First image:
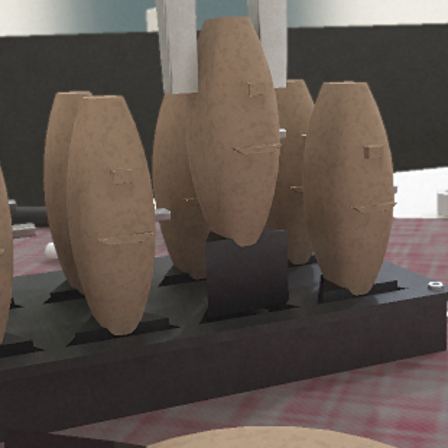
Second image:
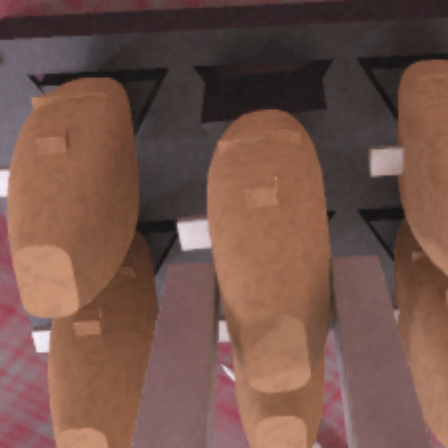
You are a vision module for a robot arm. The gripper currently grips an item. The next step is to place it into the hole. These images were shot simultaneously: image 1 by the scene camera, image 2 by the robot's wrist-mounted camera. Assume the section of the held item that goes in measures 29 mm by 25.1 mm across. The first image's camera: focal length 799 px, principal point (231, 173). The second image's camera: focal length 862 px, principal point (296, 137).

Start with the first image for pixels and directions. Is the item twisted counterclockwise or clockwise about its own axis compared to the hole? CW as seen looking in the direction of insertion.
Counterclockwise
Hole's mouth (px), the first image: (239, 306)
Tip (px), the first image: (238, 304)
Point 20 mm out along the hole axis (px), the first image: (236, 247)
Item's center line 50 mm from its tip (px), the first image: (232, 154)
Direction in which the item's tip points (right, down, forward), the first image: [0.04, 0.99, 0.15]
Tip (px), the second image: (266, 101)
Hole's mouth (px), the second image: (265, 99)
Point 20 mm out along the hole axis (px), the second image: (266, 136)
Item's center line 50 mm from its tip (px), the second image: (270, 208)
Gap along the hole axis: 0.8 mm
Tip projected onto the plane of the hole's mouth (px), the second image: (266, 100)
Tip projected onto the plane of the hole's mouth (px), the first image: (238, 306)
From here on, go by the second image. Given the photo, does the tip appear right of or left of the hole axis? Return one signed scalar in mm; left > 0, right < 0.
-0.3
